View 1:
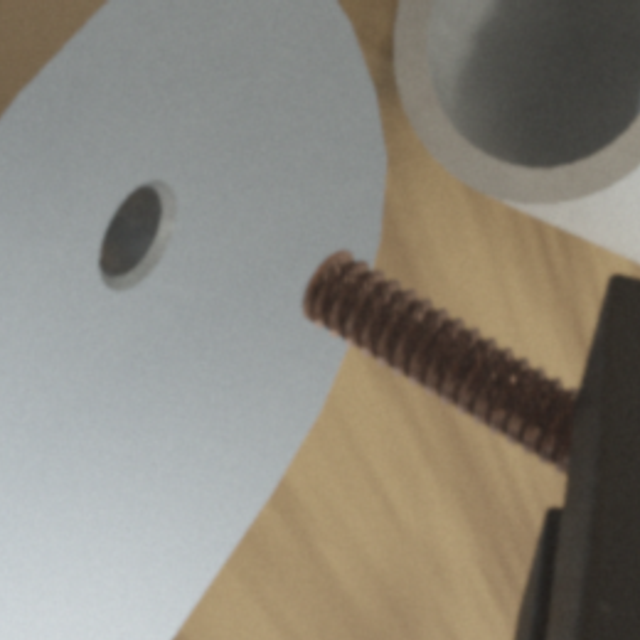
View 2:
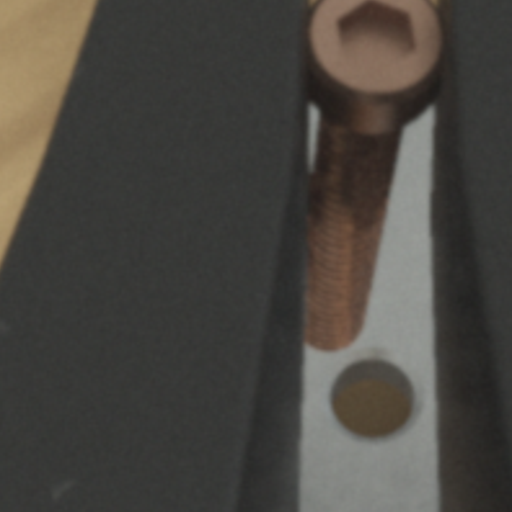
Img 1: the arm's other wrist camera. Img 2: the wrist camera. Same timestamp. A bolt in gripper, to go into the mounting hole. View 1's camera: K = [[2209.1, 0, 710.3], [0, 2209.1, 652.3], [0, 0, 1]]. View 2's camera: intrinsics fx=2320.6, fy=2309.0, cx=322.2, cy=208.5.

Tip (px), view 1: (324,283)
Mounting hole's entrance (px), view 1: (138,236)
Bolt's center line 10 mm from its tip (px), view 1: (495,387)
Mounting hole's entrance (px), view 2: (372,394)
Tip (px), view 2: (328,320)
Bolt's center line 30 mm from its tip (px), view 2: (374,49)
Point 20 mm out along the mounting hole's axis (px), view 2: (378,250)
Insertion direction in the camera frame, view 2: [0.00, 0.43, 0.90]
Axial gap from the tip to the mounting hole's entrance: 10.7 mm
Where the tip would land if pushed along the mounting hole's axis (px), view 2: (328,392)
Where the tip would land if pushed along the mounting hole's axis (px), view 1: (145,190)
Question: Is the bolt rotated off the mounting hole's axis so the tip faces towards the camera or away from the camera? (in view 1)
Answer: Towards
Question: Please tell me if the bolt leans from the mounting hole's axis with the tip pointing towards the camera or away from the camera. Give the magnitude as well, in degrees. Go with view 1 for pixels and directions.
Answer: Towards, 2 deg
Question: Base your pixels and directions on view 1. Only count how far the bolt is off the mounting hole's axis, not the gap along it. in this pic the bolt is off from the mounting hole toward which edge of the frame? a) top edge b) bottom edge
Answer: a
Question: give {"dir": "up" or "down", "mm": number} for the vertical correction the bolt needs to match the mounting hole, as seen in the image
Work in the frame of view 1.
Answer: {"dir": "down", "mm": 2.2}
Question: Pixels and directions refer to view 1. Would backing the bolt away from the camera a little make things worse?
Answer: No
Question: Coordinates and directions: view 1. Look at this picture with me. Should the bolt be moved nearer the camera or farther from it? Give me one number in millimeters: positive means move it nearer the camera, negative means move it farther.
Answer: -1.4 mm
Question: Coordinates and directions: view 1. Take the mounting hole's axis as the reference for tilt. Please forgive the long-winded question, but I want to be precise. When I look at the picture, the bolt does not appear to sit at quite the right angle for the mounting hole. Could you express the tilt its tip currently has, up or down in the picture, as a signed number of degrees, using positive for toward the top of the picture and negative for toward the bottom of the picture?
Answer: +3°
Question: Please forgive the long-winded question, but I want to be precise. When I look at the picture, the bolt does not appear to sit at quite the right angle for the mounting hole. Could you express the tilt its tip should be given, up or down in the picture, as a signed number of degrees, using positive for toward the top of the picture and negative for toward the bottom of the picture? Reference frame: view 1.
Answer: -3°
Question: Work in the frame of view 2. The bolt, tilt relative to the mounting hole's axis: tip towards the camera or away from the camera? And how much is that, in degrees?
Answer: 0 deg
